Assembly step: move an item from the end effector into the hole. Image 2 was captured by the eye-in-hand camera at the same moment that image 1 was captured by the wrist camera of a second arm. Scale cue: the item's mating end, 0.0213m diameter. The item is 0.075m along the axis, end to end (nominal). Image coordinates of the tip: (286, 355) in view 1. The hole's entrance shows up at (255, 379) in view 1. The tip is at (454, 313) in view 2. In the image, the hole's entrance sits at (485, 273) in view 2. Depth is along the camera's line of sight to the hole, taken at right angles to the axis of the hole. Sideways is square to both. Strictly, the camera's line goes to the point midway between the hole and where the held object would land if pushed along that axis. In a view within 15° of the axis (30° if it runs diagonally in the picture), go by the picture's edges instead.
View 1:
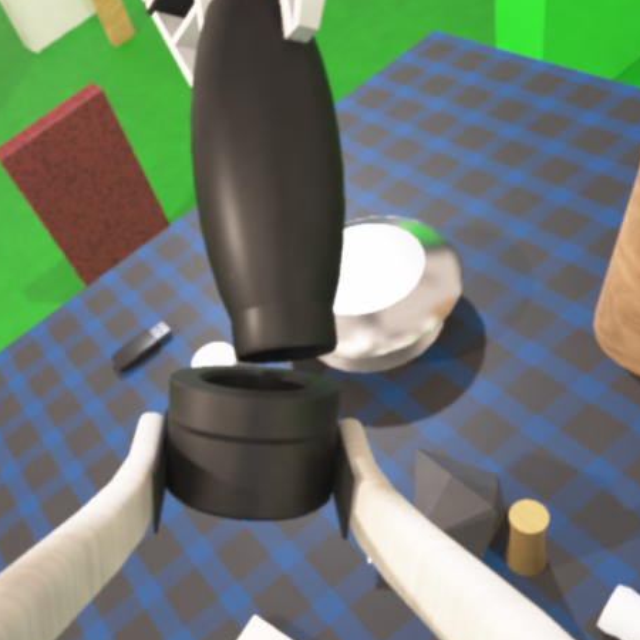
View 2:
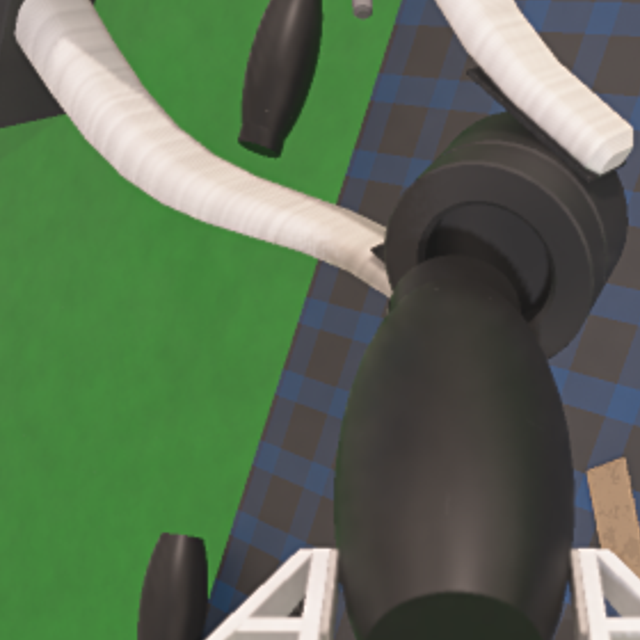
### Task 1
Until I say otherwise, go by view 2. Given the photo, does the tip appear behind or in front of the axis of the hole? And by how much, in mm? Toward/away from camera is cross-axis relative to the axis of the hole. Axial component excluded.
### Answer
6.0 mm behind
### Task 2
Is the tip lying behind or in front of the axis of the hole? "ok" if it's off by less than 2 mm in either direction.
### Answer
behind
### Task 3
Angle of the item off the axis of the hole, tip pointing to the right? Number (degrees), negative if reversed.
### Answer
-17
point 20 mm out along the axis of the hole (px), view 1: (261, 281)
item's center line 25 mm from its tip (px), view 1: (274, 236)
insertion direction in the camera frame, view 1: [-0.05, 0.98, 0.21]
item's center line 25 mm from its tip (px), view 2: (454, 401)
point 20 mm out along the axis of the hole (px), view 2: (441, 332)
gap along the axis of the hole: 5.5 mm
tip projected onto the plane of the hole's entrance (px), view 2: (465, 298)
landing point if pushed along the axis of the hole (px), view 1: (284, 381)
